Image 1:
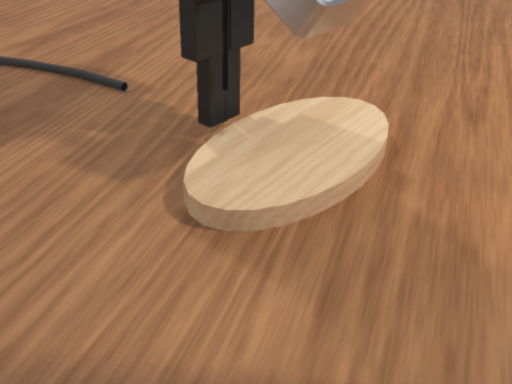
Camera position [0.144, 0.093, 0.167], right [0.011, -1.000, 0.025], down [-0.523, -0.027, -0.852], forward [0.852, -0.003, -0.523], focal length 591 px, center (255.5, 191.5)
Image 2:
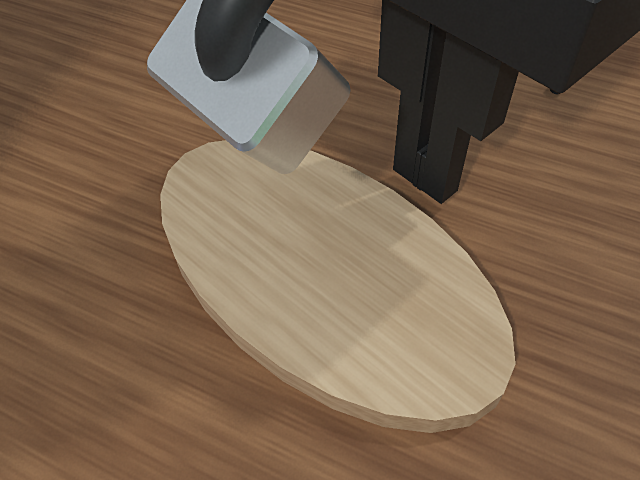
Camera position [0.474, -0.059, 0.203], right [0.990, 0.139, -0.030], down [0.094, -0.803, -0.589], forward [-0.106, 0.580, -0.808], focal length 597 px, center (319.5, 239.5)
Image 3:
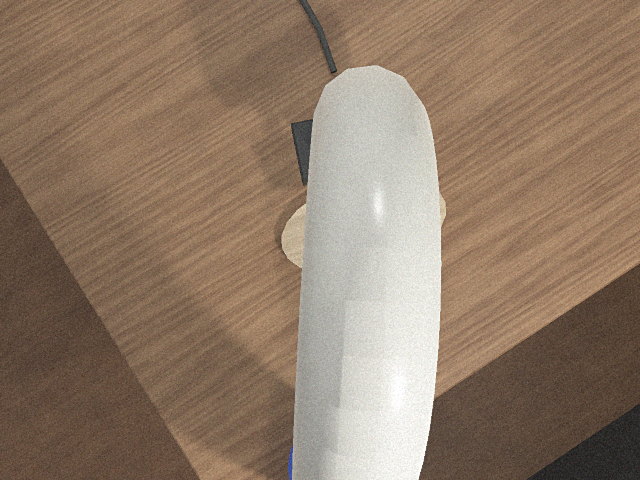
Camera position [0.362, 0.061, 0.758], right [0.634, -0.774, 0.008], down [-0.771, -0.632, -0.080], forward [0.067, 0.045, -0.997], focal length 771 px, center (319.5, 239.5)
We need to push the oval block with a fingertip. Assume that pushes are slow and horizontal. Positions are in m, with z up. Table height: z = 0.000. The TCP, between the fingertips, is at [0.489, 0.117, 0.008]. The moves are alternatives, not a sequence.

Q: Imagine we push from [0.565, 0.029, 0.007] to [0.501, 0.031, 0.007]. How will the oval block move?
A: It slides, and turns clockwise by about 10° (seen from above).

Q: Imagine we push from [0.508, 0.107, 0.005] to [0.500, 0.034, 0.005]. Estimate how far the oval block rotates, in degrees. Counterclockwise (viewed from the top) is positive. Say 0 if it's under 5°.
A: -29

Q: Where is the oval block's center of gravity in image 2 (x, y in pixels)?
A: [320, 264]

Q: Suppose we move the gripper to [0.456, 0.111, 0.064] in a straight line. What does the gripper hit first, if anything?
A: Nothing

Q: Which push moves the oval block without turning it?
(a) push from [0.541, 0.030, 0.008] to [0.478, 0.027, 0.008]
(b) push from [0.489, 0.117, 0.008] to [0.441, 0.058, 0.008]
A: (b)

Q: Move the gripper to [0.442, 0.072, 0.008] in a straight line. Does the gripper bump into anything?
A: Yes

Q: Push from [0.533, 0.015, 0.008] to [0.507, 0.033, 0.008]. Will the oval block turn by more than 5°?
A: No.

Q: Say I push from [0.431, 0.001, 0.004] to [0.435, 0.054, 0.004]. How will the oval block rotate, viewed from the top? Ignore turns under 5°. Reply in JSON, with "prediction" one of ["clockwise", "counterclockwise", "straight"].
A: {"prediction": "clockwise"}

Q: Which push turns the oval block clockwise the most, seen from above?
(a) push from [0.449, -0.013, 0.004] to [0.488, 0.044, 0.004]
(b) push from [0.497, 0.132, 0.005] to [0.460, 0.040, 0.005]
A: (b)

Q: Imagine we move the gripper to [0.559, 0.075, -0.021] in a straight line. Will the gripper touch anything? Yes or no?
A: Yes
